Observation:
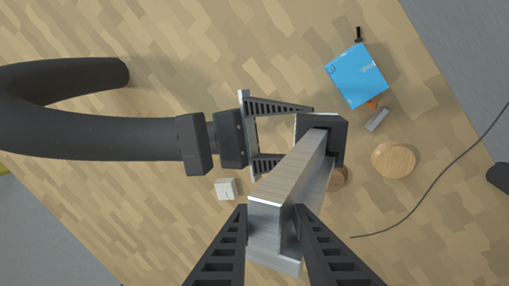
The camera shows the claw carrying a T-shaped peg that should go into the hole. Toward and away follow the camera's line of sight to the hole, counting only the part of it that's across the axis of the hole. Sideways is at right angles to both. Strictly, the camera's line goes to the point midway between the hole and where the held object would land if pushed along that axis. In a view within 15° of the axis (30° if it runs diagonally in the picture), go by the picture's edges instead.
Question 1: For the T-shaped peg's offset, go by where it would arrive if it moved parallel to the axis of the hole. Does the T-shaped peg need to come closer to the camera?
No.
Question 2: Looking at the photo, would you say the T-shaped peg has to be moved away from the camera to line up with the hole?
Yes
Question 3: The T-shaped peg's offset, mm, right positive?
-4.0 mm
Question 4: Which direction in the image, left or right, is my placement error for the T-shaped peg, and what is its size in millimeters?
Left, 4.0 mm
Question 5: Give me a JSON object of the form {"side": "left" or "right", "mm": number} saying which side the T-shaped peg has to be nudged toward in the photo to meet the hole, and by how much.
{"side": "right", "mm": 4.0}
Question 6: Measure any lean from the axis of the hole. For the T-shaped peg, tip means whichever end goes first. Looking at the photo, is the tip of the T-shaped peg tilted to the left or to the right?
To the right.
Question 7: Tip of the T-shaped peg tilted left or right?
Right
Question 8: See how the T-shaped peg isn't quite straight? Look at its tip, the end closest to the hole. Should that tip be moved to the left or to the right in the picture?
Left
